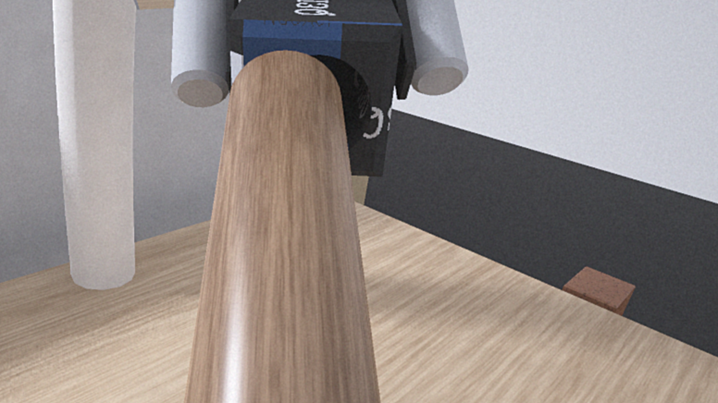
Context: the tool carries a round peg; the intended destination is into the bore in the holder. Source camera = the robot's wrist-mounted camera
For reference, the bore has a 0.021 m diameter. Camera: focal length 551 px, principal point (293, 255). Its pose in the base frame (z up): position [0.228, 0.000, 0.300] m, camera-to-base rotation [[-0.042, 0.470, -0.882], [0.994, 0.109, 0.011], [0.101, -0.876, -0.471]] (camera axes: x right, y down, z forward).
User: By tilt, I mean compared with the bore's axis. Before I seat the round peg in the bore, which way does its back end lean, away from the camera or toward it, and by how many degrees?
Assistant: Away from the camera, by 9 degrees.
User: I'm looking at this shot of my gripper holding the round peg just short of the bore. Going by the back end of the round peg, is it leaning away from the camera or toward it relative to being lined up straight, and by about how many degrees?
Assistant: Away from the camera, 9°
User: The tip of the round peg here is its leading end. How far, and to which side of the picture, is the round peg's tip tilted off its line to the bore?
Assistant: 4° to the left
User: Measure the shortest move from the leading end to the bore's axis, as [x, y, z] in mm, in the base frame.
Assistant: [-0.3, 6.1, -2.0]
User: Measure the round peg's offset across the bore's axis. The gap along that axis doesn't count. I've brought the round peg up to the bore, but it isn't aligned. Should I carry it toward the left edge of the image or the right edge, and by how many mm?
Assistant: The right edge, 6.1 mm
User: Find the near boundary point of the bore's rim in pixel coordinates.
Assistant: (324, 55)
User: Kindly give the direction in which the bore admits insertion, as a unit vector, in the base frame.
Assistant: [-0.99, 0.00, 0.14]
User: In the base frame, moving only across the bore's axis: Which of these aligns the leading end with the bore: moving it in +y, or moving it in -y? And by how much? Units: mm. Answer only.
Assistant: +y, 6.1 mm
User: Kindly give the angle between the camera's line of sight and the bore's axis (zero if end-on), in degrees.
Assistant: 21°
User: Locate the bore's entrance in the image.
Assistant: (317, 110)
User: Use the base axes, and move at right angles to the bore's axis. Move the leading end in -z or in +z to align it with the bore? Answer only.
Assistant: -z
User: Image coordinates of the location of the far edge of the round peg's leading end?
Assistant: (280, 150)
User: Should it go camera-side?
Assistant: No.
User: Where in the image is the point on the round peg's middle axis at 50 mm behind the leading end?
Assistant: (283, 317)
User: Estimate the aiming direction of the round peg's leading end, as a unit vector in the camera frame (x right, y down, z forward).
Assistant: [-0.01, -0.71, 0.70]
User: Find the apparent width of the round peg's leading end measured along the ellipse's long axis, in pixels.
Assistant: 111 px
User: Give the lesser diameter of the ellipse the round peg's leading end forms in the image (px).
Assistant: 99 px
